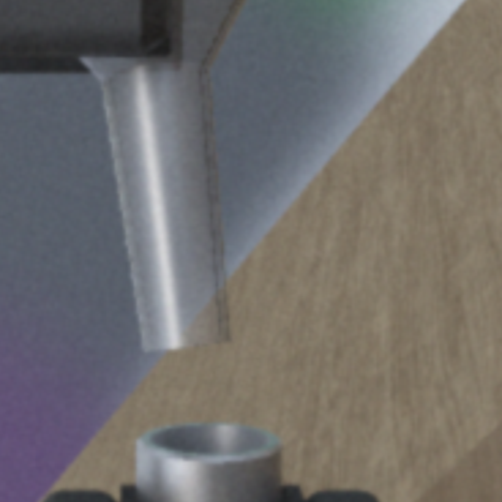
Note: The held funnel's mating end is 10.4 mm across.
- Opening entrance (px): (209, 438)
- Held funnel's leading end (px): (187, 346)
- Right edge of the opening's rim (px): (269, 439)
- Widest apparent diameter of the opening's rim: 120 px
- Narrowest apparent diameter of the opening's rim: 29 px
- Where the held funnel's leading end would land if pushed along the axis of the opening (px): (187, 435)
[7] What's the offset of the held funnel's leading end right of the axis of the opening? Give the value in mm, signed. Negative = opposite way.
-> -2.1
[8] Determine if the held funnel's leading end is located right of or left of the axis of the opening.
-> Left
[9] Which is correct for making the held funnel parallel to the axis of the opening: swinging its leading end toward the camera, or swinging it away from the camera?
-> Away
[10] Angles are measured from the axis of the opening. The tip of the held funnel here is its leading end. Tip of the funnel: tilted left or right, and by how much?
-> Right by 7°
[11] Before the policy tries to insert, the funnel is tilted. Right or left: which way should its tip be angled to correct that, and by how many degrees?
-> Left, 7 degrees
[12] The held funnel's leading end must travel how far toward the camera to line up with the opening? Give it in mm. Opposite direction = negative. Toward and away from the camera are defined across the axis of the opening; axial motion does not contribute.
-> 1.3
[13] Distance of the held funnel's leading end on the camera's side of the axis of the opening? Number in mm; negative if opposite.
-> -1.3
